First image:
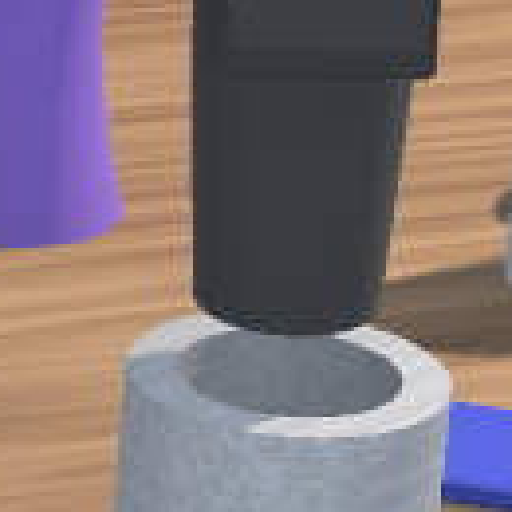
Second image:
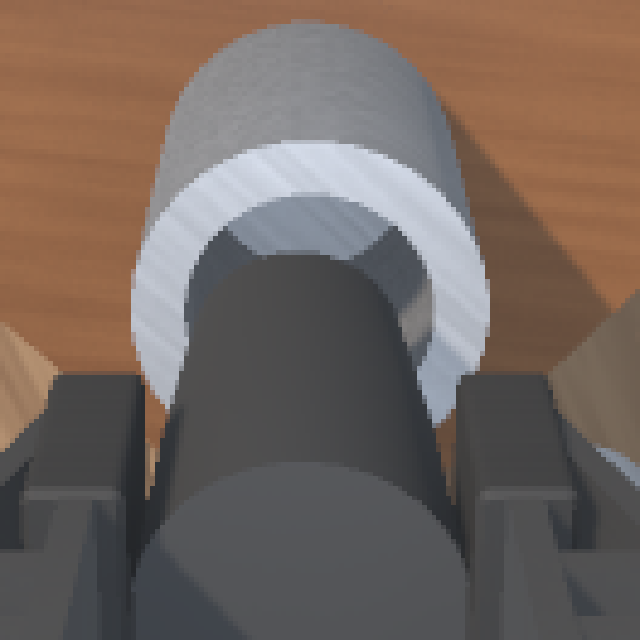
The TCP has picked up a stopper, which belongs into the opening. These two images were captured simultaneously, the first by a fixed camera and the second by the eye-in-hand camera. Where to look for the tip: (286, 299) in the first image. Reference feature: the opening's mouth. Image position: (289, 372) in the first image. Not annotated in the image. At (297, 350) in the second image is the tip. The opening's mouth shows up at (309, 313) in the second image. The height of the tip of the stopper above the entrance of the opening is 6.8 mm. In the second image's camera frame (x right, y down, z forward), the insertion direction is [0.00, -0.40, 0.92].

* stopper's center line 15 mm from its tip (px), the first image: (297, 149)
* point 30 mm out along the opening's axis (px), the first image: (317, 69)
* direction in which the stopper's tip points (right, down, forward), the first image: [-0.06, 0.94, 0.34]
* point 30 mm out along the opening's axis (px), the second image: (311, 458)
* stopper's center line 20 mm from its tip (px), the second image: (298, 455)
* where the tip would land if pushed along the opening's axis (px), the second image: (297, 321)
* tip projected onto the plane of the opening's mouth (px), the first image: (280, 367)

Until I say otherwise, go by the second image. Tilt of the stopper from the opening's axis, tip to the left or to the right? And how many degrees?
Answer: 0 deg

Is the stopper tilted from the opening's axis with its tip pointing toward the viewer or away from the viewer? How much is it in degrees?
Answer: 1 deg toward

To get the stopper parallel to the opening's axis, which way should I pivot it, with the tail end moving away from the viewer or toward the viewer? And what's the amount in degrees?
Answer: 1 deg toward

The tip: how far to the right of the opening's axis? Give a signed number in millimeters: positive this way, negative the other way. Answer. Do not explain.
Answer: -1.1

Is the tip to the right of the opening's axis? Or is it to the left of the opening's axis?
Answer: left

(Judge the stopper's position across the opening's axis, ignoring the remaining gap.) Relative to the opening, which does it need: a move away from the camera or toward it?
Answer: toward
